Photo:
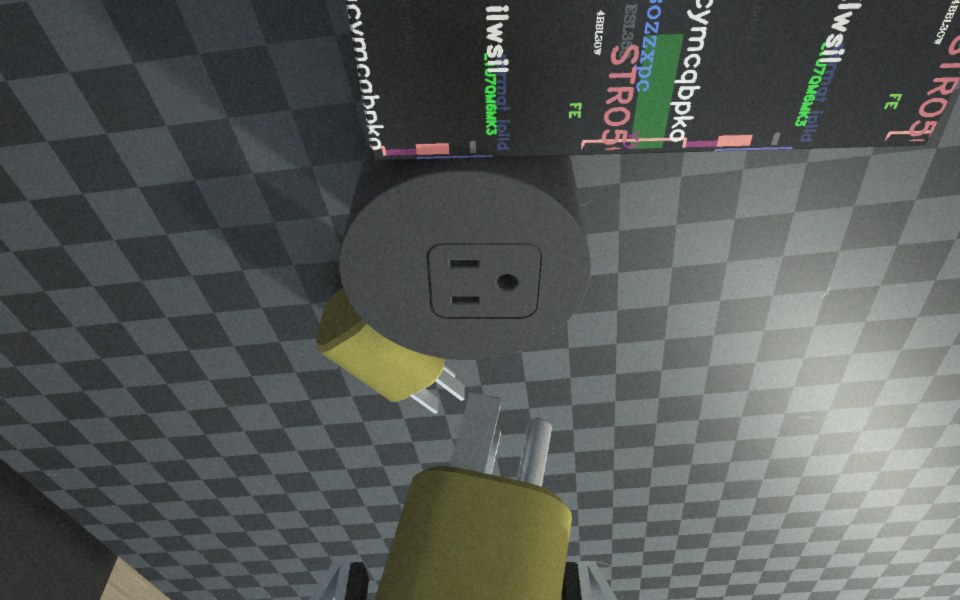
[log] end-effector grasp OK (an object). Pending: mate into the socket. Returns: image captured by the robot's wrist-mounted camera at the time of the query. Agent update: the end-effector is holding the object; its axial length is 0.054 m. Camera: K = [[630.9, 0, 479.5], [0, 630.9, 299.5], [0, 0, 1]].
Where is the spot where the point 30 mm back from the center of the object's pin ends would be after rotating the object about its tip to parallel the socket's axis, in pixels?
(517, 566)
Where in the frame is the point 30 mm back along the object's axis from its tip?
(477, 570)
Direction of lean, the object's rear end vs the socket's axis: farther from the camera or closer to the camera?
Farther
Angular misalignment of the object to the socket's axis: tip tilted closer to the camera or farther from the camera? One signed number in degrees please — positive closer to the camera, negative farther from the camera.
+7
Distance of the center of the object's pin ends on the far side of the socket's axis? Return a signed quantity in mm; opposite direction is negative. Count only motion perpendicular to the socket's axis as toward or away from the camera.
-5.1
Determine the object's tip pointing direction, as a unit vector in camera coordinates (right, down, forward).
[0.22, -0.76, 0.61]
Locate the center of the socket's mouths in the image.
(484, 282)
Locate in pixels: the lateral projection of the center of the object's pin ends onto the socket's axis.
(485, 432)
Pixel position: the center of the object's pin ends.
(511, 417)
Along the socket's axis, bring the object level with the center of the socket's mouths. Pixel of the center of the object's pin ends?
(504, 267)
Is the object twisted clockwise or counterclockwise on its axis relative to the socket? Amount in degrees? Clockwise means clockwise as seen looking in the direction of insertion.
0°
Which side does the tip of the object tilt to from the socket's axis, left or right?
Right
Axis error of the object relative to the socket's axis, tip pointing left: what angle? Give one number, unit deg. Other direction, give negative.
-13
